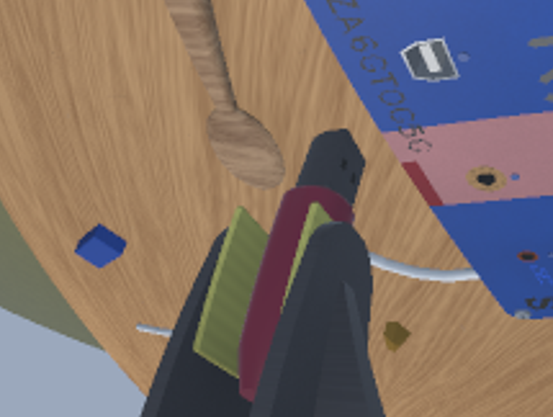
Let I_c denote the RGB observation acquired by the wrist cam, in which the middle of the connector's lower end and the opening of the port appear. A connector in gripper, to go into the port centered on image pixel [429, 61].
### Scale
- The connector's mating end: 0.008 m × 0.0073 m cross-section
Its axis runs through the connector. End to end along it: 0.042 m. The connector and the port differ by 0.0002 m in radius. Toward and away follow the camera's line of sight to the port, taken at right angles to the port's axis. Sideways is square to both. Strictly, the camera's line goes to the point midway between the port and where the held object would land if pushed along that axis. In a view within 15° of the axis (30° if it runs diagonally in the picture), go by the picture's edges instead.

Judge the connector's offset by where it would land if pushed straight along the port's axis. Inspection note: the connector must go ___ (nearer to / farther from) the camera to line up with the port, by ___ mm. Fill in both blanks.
Nearer to, 7.6 mm
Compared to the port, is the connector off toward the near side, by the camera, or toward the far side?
Toward the far side, 7.6 mm.
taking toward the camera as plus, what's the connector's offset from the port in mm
-7.6 mm
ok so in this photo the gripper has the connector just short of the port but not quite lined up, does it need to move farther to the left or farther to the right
farther to the right
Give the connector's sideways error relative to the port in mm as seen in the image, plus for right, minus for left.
-10.4 mm
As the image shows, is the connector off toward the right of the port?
No
